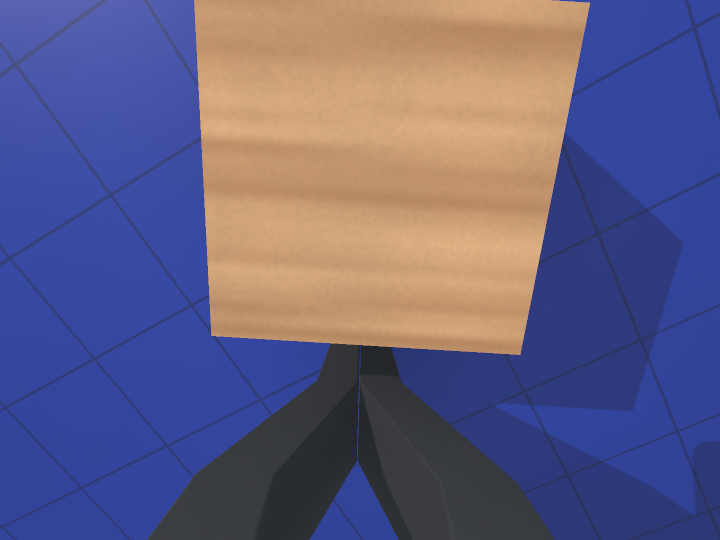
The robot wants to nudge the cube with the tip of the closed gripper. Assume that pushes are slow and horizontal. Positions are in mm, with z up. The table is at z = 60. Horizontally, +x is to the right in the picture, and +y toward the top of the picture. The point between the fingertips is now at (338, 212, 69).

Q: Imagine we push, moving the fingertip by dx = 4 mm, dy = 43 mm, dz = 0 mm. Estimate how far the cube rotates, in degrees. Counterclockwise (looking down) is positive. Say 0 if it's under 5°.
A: 0
